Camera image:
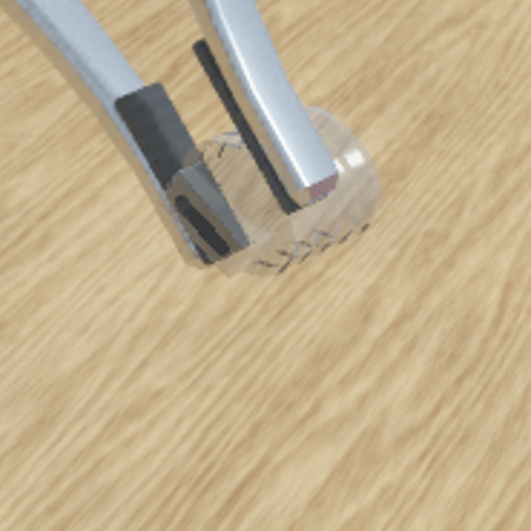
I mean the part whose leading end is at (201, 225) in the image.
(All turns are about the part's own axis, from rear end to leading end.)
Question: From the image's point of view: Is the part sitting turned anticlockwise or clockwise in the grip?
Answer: Anticlockwise

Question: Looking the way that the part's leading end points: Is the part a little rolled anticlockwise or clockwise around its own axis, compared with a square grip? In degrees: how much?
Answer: 18° clockwise

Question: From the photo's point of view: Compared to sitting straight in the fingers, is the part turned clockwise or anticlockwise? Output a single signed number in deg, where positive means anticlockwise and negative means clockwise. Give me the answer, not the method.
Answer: 18

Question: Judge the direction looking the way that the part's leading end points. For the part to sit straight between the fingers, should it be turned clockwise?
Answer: No
